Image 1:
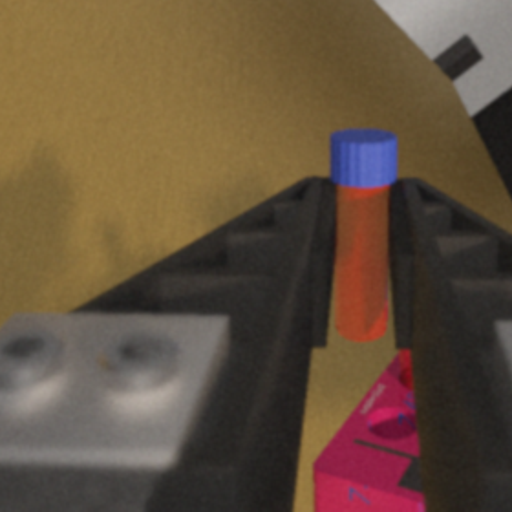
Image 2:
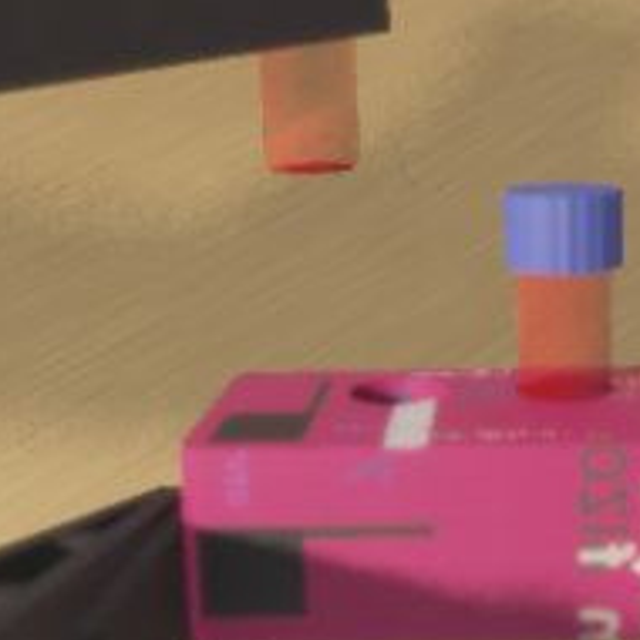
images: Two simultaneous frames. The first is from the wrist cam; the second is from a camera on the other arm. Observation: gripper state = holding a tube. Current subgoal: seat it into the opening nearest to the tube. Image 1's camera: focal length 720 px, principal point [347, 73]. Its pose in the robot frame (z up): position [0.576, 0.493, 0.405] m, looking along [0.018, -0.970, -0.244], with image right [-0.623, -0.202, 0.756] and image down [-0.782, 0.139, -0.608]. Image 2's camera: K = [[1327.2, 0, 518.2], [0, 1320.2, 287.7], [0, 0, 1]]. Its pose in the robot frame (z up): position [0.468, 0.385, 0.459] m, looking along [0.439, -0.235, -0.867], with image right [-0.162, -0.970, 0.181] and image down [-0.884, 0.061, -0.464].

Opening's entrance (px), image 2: [398, 391]
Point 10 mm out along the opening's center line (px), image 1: [391, 374]
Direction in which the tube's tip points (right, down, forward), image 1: [-0.01, 0.99, 0.15]
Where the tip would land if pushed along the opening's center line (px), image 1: [363, 444]
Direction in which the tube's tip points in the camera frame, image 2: [0.01, 0.98, 0.22]

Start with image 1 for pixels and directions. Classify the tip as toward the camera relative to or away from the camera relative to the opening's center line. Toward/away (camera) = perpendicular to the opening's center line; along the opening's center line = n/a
Toward
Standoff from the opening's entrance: 22.4 mm
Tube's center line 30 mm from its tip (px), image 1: [362, 168]
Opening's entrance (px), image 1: [392, 423]
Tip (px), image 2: [312, 168]

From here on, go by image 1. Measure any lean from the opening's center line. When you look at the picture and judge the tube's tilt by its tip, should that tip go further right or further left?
The tip should go further right.
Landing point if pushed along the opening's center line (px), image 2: [322, 385]
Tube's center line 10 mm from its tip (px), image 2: [308, 66]
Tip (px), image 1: [361, 329]

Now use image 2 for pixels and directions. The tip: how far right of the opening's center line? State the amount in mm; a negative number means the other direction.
-7.7
